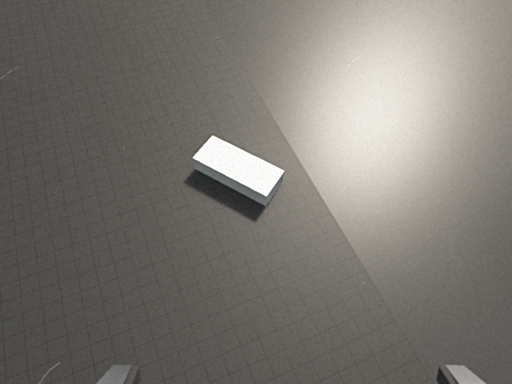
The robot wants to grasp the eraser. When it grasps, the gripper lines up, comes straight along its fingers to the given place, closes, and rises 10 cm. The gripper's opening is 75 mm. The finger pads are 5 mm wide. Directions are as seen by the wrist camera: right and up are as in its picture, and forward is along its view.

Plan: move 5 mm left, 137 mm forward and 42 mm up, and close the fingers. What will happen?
A finger catches its edge, and pushes it aside.

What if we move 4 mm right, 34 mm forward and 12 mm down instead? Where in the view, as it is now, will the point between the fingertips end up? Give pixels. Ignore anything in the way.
[293, 359]

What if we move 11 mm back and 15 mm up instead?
[293, 329]

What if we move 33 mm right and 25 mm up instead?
[420, 272]

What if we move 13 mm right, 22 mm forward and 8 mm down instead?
[323, 364]
